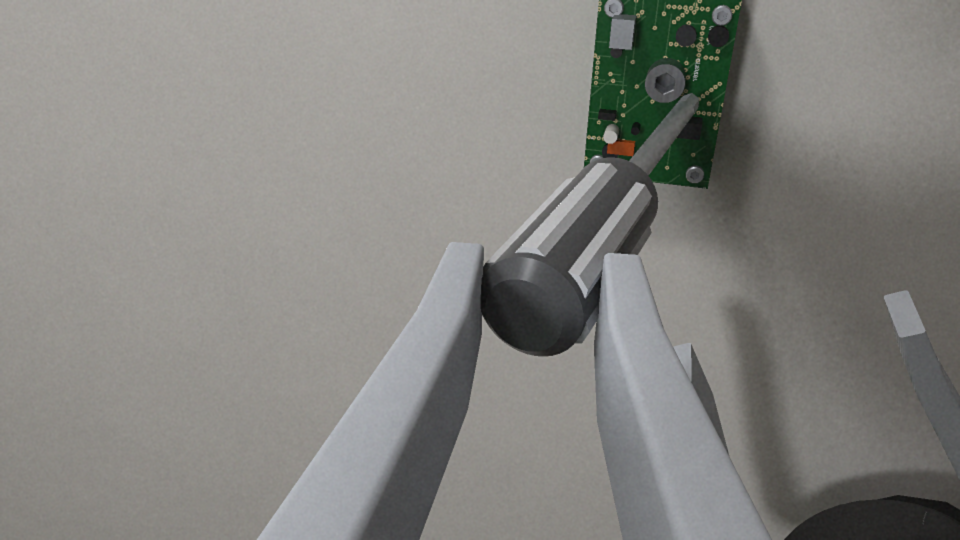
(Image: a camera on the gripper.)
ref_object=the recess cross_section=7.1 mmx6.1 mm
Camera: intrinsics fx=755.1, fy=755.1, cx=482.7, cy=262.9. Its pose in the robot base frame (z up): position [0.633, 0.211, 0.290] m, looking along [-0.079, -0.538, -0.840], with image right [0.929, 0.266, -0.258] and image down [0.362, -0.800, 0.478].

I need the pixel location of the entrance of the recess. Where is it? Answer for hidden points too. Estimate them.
[664, 83]

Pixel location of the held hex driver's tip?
[690, 102]

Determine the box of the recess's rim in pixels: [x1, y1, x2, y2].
[655, 74, 674, 93]

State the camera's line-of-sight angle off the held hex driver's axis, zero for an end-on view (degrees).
20°

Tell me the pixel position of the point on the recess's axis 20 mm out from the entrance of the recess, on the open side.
[661, 101]

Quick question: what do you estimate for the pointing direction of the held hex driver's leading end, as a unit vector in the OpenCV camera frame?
[0.43, -0.45, 0.78]

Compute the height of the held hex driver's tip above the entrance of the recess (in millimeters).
8 mm

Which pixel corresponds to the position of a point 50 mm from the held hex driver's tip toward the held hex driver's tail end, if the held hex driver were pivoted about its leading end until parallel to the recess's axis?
[685, 155]

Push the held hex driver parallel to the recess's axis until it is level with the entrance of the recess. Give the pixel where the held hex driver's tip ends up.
[691, 95]

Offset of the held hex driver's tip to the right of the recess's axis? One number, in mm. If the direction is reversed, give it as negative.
9

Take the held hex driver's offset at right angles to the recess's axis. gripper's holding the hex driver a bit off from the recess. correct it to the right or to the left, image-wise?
to the left

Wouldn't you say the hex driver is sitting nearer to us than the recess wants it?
No

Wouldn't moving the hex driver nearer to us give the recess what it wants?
Yes

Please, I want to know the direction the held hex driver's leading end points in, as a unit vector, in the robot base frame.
[0.18, 0.05, -0.98]

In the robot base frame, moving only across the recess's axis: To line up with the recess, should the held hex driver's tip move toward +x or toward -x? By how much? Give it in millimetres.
-x, 10 mm

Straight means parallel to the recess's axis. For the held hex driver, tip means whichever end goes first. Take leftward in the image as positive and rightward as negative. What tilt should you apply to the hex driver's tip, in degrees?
11°

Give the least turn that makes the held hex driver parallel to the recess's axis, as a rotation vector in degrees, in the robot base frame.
[-3, 10, 0]
